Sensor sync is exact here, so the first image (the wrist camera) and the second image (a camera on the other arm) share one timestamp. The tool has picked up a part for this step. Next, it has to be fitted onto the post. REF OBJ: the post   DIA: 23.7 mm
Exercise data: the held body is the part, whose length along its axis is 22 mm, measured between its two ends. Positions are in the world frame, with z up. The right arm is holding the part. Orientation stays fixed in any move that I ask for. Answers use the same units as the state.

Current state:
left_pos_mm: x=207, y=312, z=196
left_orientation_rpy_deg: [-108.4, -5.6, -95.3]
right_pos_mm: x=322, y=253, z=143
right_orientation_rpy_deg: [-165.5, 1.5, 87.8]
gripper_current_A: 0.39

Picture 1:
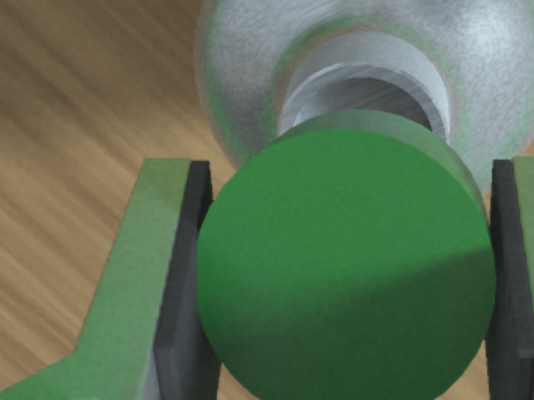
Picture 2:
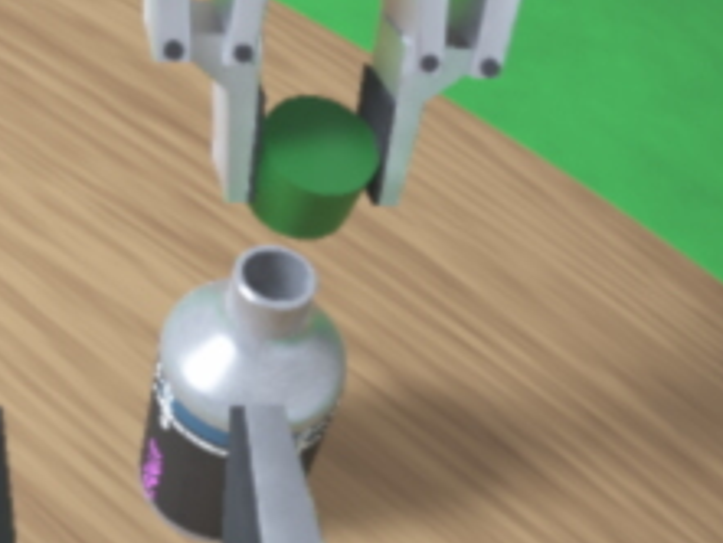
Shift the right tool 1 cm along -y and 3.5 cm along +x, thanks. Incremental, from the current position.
x=35, y=-10, z=0
